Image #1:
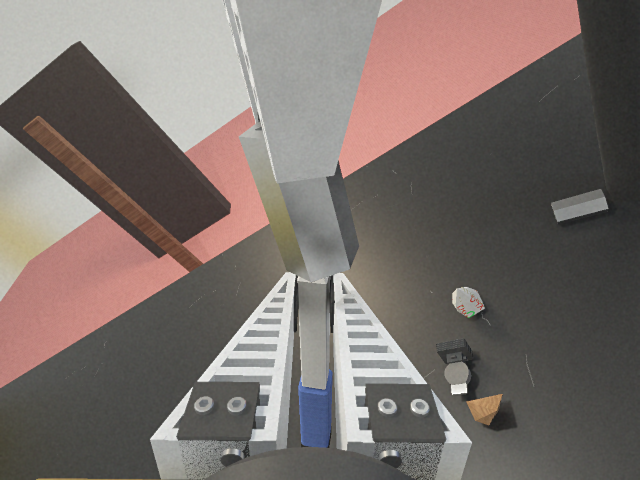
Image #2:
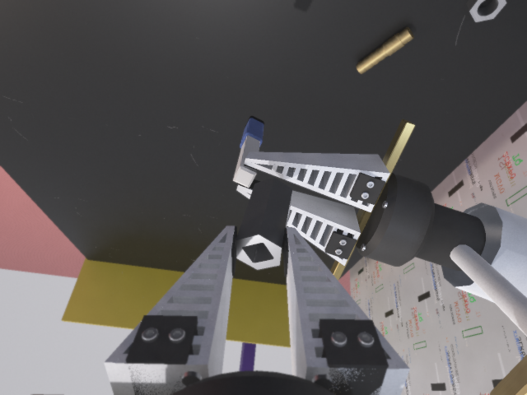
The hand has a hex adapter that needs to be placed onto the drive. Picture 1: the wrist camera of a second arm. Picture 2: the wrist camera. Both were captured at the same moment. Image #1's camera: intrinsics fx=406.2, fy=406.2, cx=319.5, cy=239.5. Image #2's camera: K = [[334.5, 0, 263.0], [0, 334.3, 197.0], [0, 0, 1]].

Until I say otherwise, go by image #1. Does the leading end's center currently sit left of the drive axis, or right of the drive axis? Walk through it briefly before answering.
Leading end at [323, 258], drive at [314, 270]
Gap along the axis ≈ 21.3 mm
Pushed straight on, it lands at [323, 302]
Its miss has a component of 8.5 px right
Scale that way ≈ 2.46 px/mm
Offset = 8.5 / 2.46 = 3.5 mm
Final answer: Right
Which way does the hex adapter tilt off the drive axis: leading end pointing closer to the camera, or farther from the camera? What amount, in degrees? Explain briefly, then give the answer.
If it were straight, the hex adapter would be seen about 52° from end-on
It's seen about 58° from end-on
Its back end leans 58 - 52 = 6° farther from the camera, so its leading end points closer to the camera
Final answer: Closer, 6°
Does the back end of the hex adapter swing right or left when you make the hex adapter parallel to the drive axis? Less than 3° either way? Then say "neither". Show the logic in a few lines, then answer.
Leading end at [323, 258]
20 mm back along its center line: [308, 209]
If it were straight, that would be at [323, 210]
The difference has a component of 14.9 px left
At about 3.02 px/mm, that's 14.9 / 3.02 = 4.9 mm
Its back end leans asin(4.9 / 20) = 14° that way, so its leading end points right
Final answer: Right
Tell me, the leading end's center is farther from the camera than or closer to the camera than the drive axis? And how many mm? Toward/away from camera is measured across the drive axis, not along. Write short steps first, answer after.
Image #1: leading end at [323, 258], drive at [314, 270]
Image #2: leading end at [273, 194], drive at [244, 177]
Let g be the gap along the axis, d the offset away from image #1's camera, and s the offset to the right in image #1
s ≈ 3.5 mm
In image #1 it looks 4.0 mm out along the axis: 0.77 g + 0.64 d - 0.01 s = 4.0
In image #2 it looks 19.7 mm across the axis (right is positive): -1.0 d + 0.08 s = 19.7
Solving: g = 21.4 mm, d = -19.4 mm
Final answer: Closer, 19.4 mm
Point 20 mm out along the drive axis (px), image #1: [314, 231]
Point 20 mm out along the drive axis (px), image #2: [242, 190]
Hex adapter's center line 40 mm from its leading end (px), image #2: [261, 239]
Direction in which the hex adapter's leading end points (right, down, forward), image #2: [0.18, -0.62, 0.76]
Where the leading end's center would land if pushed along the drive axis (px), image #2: [273, 180]
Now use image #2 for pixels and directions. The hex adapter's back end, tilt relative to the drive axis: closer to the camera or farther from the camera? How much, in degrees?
Farther, 13°
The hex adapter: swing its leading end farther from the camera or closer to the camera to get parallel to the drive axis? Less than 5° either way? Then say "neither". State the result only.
Farther
